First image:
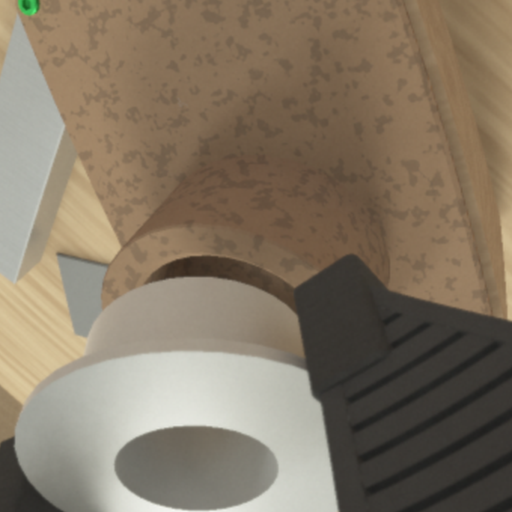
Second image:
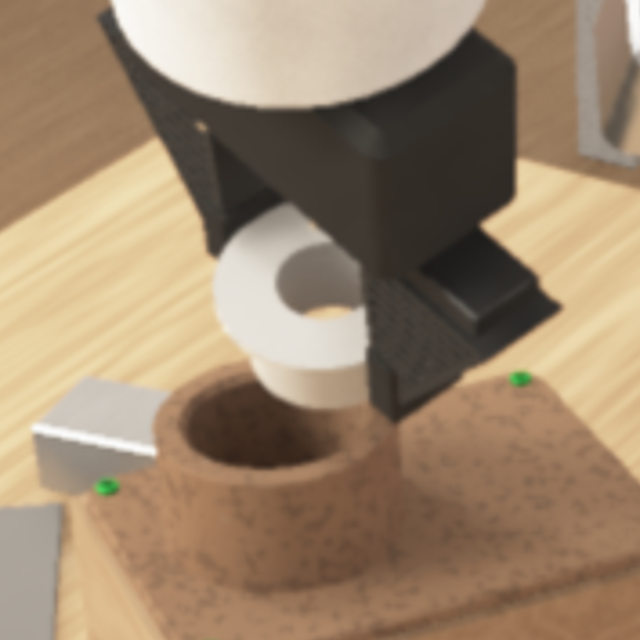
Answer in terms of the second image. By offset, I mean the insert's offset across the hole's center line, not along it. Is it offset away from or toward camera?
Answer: Toward

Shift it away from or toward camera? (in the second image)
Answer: Away

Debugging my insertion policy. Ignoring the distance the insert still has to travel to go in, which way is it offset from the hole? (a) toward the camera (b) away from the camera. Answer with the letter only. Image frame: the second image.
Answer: a

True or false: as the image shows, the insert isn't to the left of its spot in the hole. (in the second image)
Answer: True

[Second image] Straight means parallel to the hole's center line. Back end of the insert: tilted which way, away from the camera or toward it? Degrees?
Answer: Toward the camera, 21°

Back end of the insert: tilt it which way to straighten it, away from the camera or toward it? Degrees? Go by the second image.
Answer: Away from the camera, 21°
